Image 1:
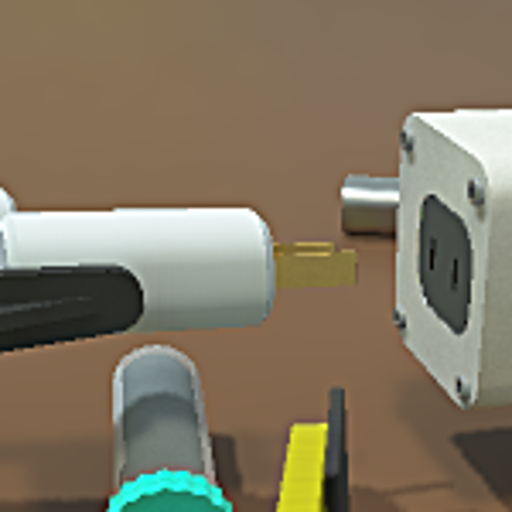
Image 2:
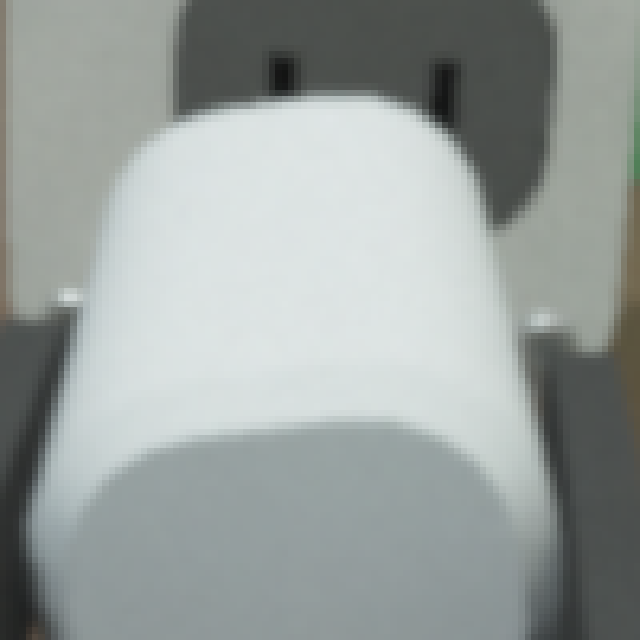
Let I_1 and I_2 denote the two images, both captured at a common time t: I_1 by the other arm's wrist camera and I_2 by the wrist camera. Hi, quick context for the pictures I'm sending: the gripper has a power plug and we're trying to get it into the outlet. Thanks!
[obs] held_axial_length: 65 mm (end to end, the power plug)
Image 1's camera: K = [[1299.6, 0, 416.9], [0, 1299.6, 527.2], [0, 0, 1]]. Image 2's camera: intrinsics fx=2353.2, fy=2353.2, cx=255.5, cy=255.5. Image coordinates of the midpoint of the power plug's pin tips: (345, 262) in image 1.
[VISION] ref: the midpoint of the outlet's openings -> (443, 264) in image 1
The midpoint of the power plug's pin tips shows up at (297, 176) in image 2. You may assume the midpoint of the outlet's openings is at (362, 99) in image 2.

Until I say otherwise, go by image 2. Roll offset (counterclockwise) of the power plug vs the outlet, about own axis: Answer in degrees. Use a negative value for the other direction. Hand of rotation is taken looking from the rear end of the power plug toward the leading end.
10

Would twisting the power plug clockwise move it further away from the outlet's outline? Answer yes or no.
No

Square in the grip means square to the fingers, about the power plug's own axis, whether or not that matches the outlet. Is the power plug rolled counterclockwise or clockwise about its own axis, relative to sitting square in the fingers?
Counterclockwise
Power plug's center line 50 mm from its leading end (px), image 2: (296, 466)

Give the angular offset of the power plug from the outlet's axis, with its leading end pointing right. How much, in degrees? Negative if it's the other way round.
-2

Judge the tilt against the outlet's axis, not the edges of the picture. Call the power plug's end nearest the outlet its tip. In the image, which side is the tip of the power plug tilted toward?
Left
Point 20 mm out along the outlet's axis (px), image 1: (348, 272)

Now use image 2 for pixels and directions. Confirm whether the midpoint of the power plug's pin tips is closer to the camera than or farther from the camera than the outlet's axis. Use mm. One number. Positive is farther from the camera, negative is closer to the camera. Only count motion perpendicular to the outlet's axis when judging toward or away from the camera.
0
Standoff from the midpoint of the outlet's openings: 19 mm
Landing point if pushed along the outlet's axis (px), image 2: (304, 94)

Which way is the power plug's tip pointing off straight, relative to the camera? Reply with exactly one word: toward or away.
away
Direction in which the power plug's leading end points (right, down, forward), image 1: [0.93, -0.11, 0.36]
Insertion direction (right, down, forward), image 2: [0.05, -0.37, 0.93]
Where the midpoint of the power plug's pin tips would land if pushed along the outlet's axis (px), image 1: (435, 256)
